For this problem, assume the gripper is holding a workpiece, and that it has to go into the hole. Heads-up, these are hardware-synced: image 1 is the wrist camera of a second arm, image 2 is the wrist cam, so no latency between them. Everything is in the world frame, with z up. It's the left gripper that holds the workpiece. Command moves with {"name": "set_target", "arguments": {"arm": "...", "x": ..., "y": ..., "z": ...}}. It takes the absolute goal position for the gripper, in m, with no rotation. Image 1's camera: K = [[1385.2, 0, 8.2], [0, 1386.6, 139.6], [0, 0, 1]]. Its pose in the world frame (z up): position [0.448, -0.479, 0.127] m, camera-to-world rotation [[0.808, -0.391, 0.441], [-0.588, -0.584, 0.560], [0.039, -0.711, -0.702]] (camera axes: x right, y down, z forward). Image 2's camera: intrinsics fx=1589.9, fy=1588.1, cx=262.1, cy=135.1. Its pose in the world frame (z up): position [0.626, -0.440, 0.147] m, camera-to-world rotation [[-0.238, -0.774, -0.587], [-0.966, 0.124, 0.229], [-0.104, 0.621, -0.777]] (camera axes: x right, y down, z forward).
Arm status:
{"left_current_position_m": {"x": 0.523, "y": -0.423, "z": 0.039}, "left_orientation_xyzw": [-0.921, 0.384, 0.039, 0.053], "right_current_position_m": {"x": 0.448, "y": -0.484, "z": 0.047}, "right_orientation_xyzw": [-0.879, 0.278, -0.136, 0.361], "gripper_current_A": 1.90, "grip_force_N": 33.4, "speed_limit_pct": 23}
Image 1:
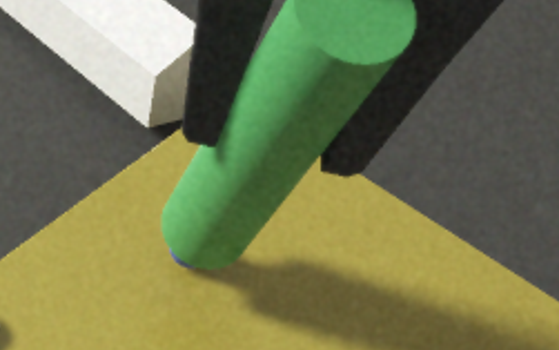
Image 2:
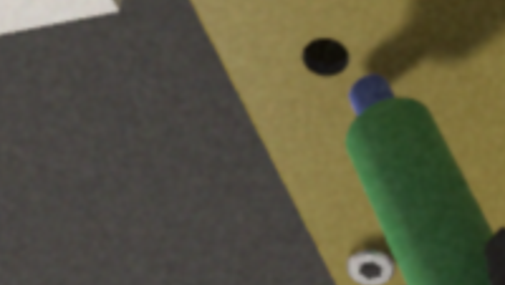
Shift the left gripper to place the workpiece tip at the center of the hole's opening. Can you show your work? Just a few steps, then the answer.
Now at {"x": 0.523, "y": -0.423, "z": 0.039}
Move by {"x": 0.004, "y": 0.004, "z": -0.002}
x: 0.523 + 0.004 = 0.527
y: -0.423 + 0.004 = -0.419
z: 0.039 - 0.002 = 0.037
=> {"name": "set_target", "arguments": {"arm": "left", "x": 0.527, "y": -0.419, "z": 0.037}}
